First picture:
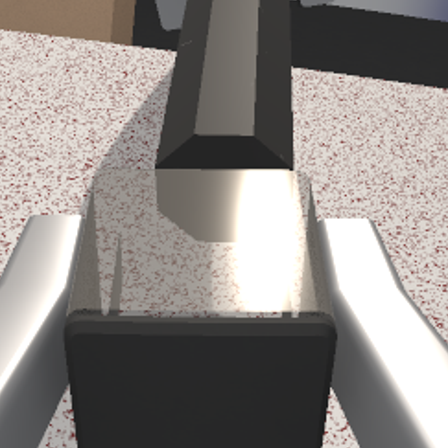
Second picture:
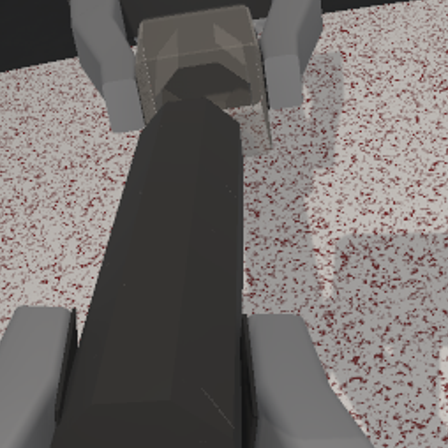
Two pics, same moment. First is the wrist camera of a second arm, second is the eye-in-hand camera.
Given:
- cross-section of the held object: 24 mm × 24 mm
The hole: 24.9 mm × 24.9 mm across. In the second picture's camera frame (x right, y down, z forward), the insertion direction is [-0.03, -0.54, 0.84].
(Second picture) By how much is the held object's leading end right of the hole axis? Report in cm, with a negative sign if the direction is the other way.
-0.39
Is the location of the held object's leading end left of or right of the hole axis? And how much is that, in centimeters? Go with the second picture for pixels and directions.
left, 0.39 cm
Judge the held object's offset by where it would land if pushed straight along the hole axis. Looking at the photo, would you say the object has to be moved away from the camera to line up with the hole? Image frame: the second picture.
No
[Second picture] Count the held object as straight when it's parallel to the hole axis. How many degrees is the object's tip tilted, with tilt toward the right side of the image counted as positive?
4°
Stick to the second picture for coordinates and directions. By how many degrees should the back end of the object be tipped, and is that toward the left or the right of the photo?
4°, toward the right.
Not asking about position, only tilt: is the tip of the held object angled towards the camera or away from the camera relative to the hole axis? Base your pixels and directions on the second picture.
away
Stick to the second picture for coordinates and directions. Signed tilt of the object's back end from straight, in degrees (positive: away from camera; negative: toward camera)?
-5°
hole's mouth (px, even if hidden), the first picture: [201, 255]
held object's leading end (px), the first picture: [224, 191]
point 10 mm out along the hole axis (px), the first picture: [201, 219]
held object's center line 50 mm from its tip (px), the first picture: [235, 51]
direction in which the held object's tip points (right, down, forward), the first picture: [-0.04, 0.56, -0.83]
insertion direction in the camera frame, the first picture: [0.02, 0.48, -0.88]
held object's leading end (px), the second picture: [192, 146]
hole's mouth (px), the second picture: [205, 108]
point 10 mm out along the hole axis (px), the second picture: [206, 125]
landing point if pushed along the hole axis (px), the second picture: [190, 113]
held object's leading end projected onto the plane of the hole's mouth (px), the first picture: [226, 258]
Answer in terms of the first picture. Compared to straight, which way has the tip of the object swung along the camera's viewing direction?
Away from the camera
